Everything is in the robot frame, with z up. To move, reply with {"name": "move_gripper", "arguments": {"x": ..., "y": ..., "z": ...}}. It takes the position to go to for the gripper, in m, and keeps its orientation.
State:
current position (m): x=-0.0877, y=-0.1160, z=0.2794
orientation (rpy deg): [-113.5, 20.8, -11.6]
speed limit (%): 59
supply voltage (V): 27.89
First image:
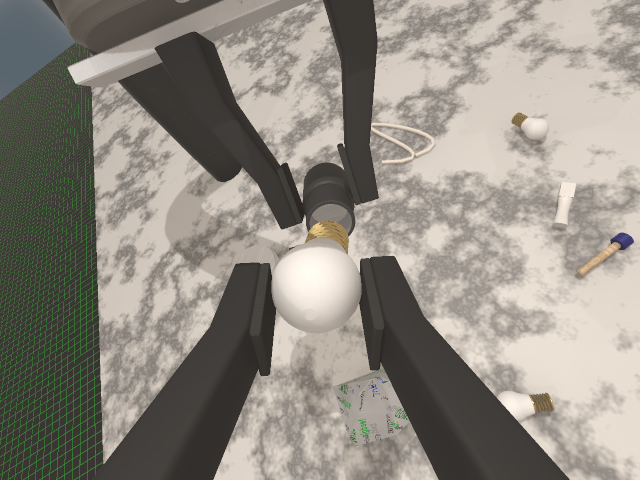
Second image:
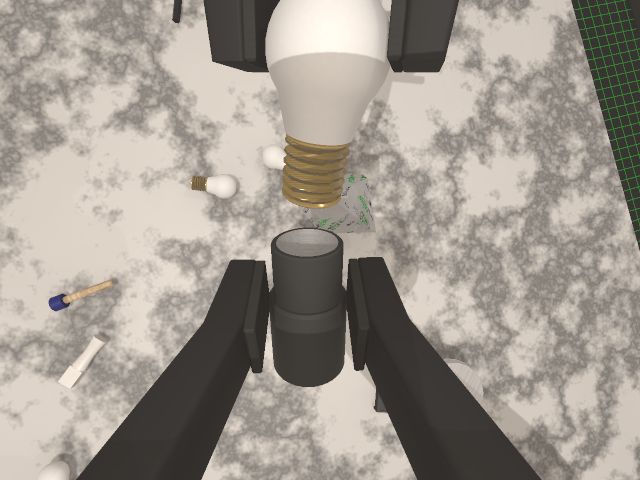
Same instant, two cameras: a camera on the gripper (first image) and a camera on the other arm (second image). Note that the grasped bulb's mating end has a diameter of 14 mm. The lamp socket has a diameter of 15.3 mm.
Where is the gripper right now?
x=-0.0877, y=-0.1160, z=0.2794

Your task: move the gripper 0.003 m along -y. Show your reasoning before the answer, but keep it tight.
Now at x=-0.0877, y=-0.1160, z=0.2794
Move by x=0.0000, y=-0.0030, z=0.0000
x: -0.0877 + 0.0000 = -0.0877
y: -0.1160 - 0.0030 = -0.1190
z: 0.2794 + 0.0000 = 0.2794
Answer: {"name": "move_gripper", "arguments": {"x": -0.0877, "y": -0.1190, "z": 0.2794}}
